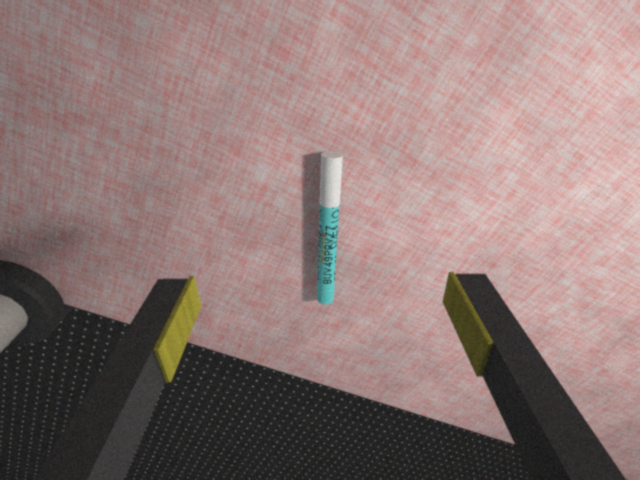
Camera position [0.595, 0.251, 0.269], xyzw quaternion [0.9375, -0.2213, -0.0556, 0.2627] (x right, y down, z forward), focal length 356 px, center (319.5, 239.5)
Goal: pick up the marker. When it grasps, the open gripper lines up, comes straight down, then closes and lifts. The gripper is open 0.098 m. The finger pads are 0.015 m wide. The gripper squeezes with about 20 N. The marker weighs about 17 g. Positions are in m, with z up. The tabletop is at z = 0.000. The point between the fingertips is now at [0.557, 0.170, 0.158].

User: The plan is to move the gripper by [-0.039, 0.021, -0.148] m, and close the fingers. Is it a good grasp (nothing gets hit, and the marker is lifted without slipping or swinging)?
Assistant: No
